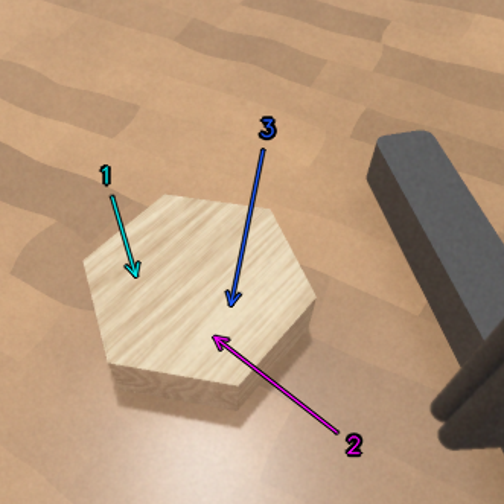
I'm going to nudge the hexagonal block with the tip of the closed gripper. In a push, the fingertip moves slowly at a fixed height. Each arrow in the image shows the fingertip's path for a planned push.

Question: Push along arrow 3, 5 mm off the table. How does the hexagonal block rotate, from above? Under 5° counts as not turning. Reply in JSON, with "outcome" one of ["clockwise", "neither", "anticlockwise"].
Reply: {"outcome": "clockwise"}
